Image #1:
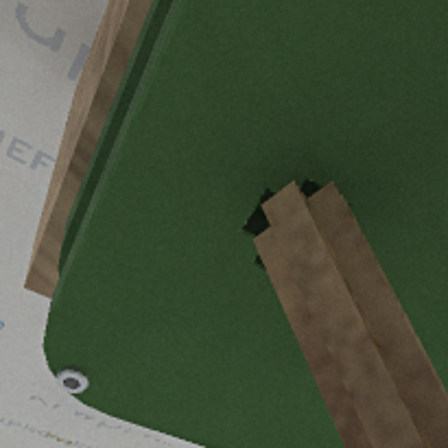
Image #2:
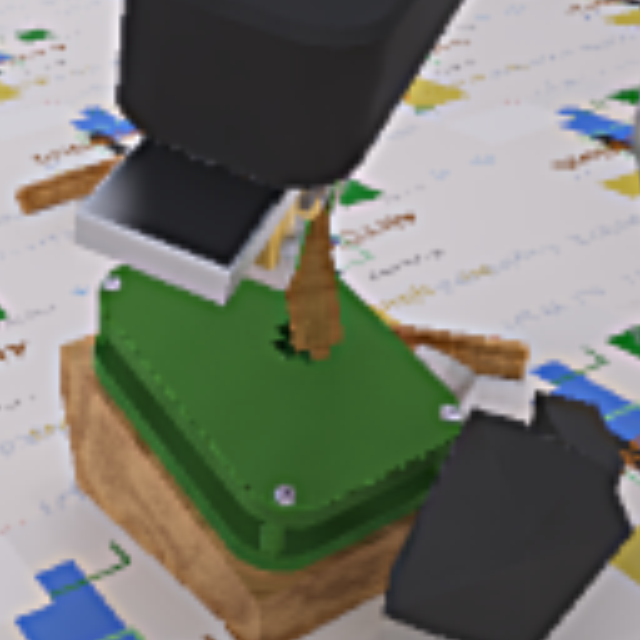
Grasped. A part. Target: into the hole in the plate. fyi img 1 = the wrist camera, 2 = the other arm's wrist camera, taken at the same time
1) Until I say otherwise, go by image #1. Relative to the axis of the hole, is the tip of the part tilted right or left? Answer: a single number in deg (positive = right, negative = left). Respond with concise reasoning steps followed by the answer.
Tip at (300, 221)
20 mm back along its center line: (369, 363)
If it were straight, that would be at (315, 347)
The difference has a component of 53.4 px right
At about 10.39 px/mm, that's 53.4 / 10.39 = 5.1 mm
Its tail end leans asin(5.1 / 20) = 15° that way, so its tip points left
=> -15
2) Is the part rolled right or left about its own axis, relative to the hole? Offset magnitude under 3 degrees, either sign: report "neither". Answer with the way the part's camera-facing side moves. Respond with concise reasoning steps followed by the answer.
Across its tip, its midline runs from (262, 249) to (340, 192)
Matched to the hole, that would run from (276, 257) to (326, 182)
So it's rolled about 26° right
=> right
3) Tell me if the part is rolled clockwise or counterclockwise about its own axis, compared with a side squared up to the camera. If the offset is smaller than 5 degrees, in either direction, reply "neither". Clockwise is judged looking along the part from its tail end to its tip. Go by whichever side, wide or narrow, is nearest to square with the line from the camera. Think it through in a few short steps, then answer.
Across its tip, its midline runs from (262, 249) to (340, 192)
Square to the camera, that would run from (258, 245) to (342, 197)
So it's rolled about 9° counterclockwise
=> counterclockwise
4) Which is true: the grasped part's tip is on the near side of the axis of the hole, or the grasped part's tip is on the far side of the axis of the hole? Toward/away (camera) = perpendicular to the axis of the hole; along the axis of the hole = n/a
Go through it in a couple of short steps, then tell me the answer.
Image #1: tip at (300, 221), hole at (299, 234)
Image #2: tip at (317, 338), hole at (301, 341)
Let g be the gap along the axis, d the offset away from image #1's camera, and s the offset to the right in image #1
s ≈ 0.2 mm
In image #1 it looks -1.3 mm out along the axis: 0.56 g + 0.83 d = -1.3
In image #2 it looks 3.2 mm across the axis (right is positive): -1.0 d - 0.09 s = 3.2
Solving: g = 2.4 mm, d = -3.2 mm
=> near side
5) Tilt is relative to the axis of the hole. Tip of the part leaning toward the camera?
Yes
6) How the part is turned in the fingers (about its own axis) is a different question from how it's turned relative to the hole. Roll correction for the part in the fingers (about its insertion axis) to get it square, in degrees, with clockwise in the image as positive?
31°
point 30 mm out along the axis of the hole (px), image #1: (322, 430)
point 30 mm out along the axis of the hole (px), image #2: (328, 238)
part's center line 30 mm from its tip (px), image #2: (305, 255)
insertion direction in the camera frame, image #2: [-0.11, 0.63, 0.77]
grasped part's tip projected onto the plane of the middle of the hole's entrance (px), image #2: (315, 346)
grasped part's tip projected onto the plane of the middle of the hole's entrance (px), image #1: (298, 208)
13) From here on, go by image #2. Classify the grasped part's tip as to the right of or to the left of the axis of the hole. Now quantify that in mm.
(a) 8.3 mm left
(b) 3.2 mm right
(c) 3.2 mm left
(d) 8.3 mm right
b
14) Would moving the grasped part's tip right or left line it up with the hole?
left
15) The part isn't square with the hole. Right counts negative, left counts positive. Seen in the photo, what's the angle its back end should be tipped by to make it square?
-13°
